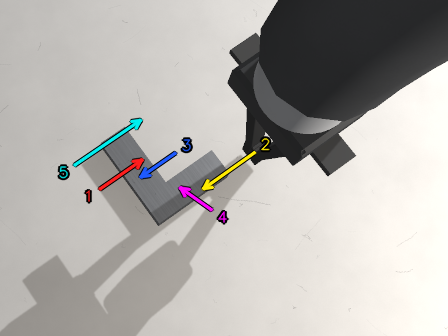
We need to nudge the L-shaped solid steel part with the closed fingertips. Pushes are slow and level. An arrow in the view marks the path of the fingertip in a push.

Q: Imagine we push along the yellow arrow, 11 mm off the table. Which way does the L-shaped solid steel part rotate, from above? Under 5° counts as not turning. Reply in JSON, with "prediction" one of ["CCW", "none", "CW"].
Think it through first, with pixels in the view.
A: The push goes from [254, 152] to [203, 188].
In the view, it goes mostly left.
The center of mass is at [161, 177].
The push's line passes below the center of mass.
Pushing left, below the center of mass, turns it clockwise.
Answer: {"prediction": "CW"}
